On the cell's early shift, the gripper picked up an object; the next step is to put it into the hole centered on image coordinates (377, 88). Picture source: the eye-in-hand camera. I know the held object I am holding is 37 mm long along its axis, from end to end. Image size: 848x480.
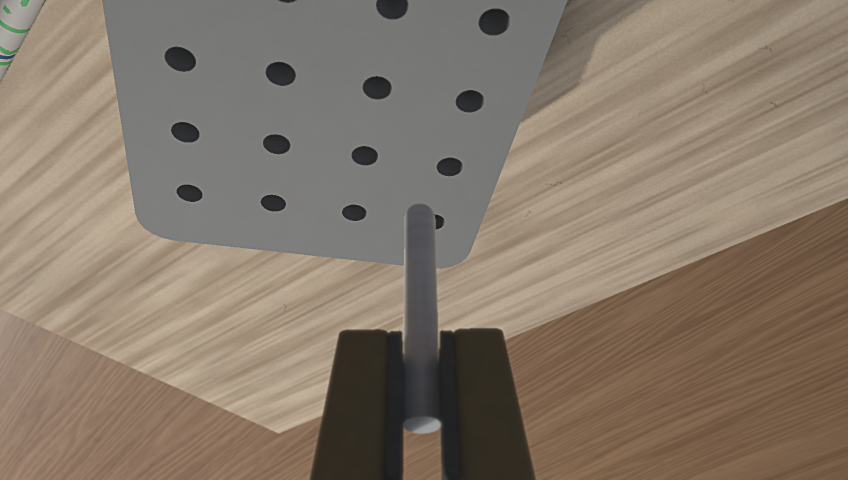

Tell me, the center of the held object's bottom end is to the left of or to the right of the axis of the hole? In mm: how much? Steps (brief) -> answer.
Tip at [419, 207], hole at [377, 88]
Gap along the axis ≈ 32.0 mm
Pushed straight in, it lands at [418, 78]
Its miss has a component of 41.1 px right
Scale that way ≈ 5.4 px/mm
Offset = 41.1 / 5.4 = 7.6 mm
Answer: right, 7.6 mm
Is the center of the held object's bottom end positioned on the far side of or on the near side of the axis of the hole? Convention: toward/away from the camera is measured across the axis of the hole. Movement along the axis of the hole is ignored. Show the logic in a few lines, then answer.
Tip at [419, 207], hole at [377, 88]
Gap along the axis ≈ 32.0 mm
Pushed straight in, it lands at [418, 78]
Its miss has a component of 10.6 px to the near side
Scale that way ≈ 4.3 px/mm
Offset = 10.6 / 4.3 = 2.5 mm
Answer: near side
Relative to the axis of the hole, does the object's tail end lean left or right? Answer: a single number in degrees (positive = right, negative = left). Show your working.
Tip at [419, 207]
30 mm back along its center line: [421, 376]
If it were straight, that would be at [421, 376]
The difference has a component of 0.0 px right
At about 7.59 px/mm, that's 0.0 / 7.59 = 0.0 mm
Its tail end leans asin(0.0 / 30) = 0° that way
Answer: 0
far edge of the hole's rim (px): [377, 99]
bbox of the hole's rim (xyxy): [362, 76, 391, 99]
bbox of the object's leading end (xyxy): [412, 202, 426, 212]
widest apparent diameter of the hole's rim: 29 px
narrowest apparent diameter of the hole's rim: 23 px
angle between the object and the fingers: 6 degrees
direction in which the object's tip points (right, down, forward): [-0.01, -0.77, 0.64]
